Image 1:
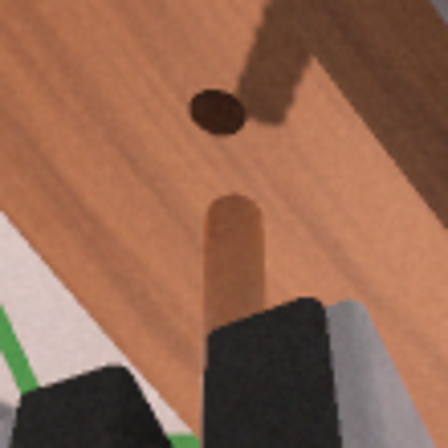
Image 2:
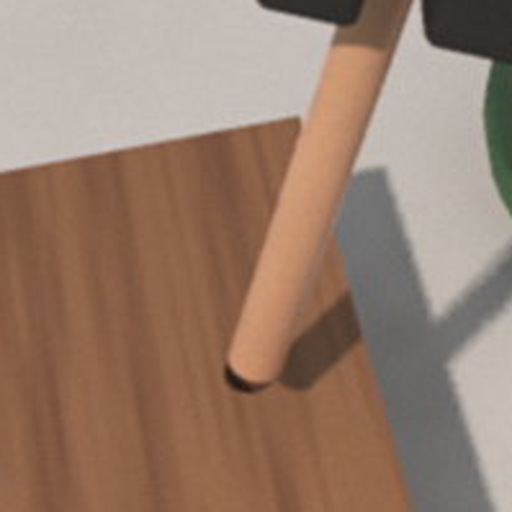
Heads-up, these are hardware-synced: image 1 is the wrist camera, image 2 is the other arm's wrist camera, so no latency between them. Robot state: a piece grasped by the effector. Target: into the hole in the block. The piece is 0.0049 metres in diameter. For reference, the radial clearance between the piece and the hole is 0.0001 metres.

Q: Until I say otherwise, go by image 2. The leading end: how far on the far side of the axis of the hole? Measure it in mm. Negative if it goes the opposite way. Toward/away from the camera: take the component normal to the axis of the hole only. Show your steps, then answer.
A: Image 2: leading end at (254, 364), hole at (250, 372)
Image 1: leading end at (233, 218), hole at (217, 113)
Let g be the gap along the axis, d the offset away from image 2's camera, and s the offset to the right in image 2
s ≈ 0.4 mm
In image 2 it looks 0.6 mm out along the axis: 0.65 g + 0.76 d = 0.6
In image 1 it looks 7.8 mm out along the axis: 0.63 g - 0.48 d - 0.61 s = 7.8
Solving: g = 8.1 mm, d = -6.1 mm
Answer: -6.1

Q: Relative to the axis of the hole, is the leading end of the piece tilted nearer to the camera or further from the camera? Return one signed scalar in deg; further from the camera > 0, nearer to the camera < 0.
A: -4

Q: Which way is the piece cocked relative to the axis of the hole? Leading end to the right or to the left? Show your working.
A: Leading end at (254, 364)
30 mm back along its center line: (348, 88)
If it were straight, that would be at (218, 106)
The difference has a component of 132.6 px to the right
At about 13.08 px/mm, that's 132.6 / 13.08 = 10.1 mm
Its rear end leans asin(10.1 / 30) = 20° that way, so its leading end points to the left
Answer: left
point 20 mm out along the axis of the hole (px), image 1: (149, 254)
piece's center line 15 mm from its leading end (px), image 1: (234, 302)
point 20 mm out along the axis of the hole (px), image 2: (229, 220)
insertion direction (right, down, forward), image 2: [0.08, 0.57, 0.82]
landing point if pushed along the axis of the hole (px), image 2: (262, 421)
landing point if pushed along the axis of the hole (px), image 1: (257, 163)

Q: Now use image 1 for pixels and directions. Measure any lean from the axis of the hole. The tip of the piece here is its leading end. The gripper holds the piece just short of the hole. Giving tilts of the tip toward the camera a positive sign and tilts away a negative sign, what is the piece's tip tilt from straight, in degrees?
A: -18°
